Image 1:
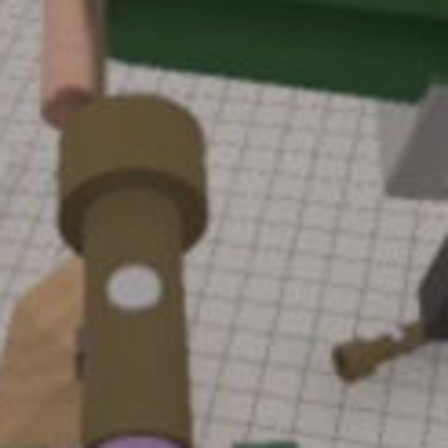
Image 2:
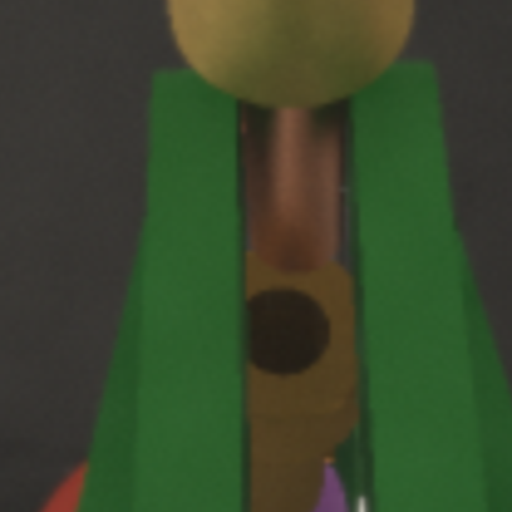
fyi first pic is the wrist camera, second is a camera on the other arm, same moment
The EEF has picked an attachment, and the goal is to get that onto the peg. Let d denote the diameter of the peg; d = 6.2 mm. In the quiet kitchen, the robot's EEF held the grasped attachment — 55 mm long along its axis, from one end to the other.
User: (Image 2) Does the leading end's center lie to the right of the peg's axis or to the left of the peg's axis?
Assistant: left

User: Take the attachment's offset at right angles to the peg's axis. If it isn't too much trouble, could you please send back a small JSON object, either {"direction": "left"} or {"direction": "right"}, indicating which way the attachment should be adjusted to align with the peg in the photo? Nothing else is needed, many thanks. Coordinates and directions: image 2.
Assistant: {"direction": "right"}

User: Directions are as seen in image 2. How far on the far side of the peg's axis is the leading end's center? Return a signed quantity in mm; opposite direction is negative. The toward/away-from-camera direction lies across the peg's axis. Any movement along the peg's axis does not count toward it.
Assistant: -5

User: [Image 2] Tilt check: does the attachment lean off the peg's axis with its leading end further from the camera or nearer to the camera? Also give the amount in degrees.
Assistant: 0 deg

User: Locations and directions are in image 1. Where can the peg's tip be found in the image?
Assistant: (73, 113)

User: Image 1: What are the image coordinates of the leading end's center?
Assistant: (131, 145)

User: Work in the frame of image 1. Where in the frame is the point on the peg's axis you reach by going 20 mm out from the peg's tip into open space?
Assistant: (72, 294)

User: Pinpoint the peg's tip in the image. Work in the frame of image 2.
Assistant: (295, 235)

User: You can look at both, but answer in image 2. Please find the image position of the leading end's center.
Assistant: (282, 330)

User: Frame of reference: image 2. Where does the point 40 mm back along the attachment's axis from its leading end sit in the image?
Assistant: (270, 506)

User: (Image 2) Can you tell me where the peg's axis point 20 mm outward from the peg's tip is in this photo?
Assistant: (298, 349)

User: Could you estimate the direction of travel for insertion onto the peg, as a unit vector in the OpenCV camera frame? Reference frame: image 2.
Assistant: [-0.08, -0.50, -0.86]

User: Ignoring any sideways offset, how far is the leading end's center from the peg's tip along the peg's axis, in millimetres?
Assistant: 4 mm

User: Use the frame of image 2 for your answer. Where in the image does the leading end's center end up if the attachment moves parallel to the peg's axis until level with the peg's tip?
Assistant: (281, 303)

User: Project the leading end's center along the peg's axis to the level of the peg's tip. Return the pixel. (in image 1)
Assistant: (130, 106)
